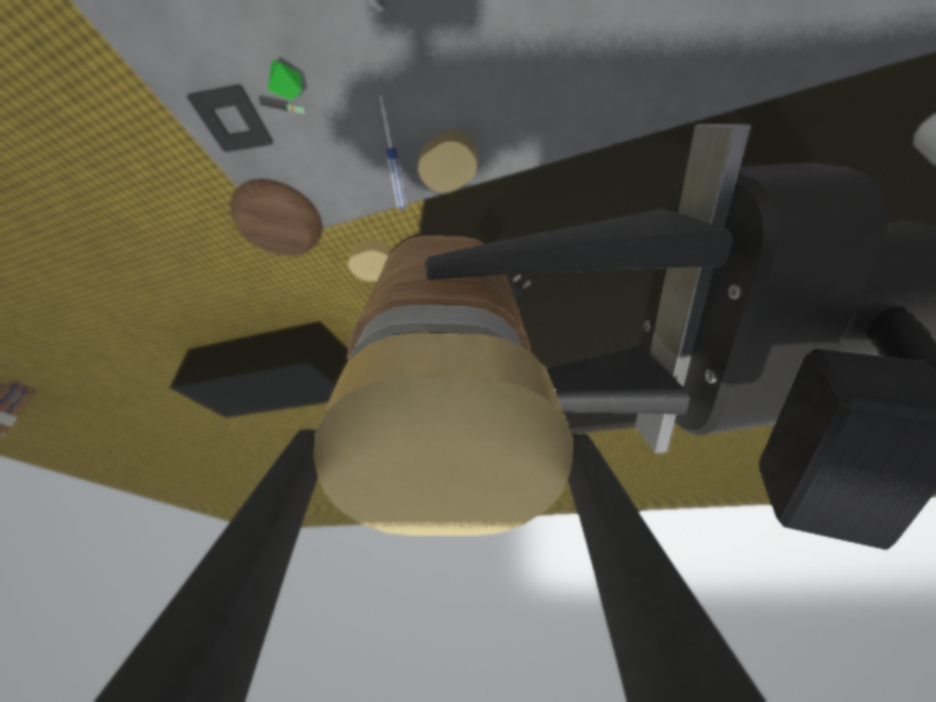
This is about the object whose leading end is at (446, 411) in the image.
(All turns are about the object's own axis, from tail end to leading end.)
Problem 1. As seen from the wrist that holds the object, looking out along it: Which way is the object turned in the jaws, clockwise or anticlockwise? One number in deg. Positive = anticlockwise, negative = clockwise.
0

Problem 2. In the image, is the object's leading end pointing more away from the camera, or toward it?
away
